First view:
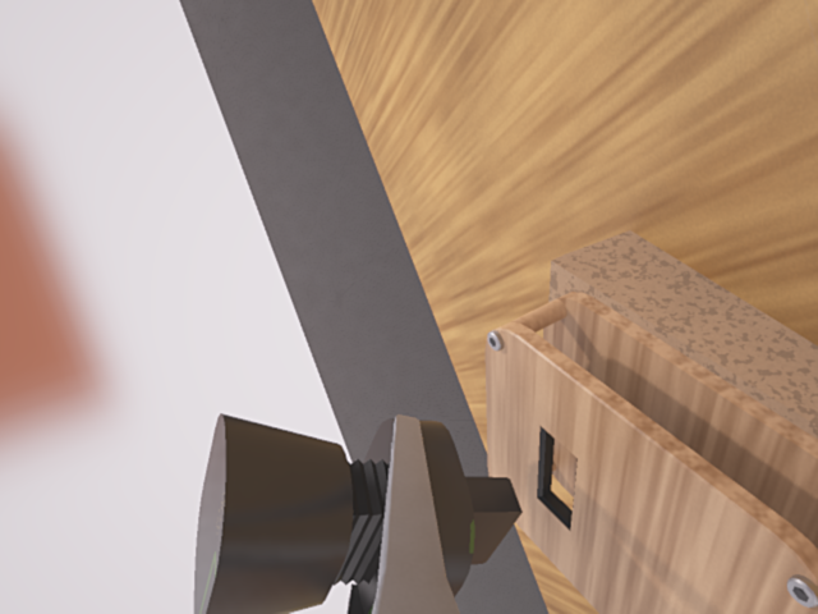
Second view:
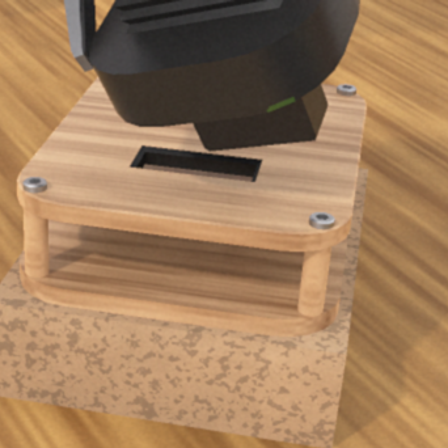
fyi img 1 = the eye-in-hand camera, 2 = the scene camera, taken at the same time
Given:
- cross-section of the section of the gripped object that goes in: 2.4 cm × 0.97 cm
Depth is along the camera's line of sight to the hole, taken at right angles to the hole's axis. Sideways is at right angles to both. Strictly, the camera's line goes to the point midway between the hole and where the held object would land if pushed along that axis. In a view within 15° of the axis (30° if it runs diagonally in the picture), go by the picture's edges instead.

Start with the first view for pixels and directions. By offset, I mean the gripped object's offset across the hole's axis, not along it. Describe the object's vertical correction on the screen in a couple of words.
Move it up

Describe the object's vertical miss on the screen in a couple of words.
Too far down

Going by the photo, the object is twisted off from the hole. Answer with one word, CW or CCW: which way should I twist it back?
CCW

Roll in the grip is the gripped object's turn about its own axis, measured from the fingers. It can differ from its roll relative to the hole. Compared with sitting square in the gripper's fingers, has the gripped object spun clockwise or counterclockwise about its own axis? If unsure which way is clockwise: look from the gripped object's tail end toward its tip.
Clockwise

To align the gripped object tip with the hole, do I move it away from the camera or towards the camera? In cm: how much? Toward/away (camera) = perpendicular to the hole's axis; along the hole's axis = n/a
Towards, 1.64 cm

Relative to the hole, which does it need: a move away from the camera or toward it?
toward

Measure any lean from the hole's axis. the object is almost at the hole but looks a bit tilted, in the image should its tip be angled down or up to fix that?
its tip should be angled up.

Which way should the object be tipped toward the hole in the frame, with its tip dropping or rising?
rising

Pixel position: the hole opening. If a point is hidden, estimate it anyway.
(555, 479)

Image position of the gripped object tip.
(498, 521)

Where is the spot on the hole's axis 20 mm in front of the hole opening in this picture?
(488, 521)

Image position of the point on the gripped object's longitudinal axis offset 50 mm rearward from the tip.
(302, 524)

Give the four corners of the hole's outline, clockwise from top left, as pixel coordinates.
(542, 430), (574, 458), (567, 526), (539, 497)

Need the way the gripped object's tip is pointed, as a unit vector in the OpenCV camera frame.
[0.93, 0.09, 0.35]

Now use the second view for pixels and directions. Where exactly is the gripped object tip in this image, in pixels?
(267, 131)

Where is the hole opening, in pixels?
(196, 163)

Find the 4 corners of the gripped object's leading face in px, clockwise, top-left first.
(222, 122), (326, 109), (315, 140), (209, 151)

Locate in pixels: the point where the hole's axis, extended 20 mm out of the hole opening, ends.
(202, 71)

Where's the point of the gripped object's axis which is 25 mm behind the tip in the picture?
(223, 26)

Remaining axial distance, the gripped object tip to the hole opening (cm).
1.17 cm

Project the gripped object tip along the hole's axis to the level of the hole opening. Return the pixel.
(262, 184)

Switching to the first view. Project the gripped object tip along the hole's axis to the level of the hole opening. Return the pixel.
(534, 499)
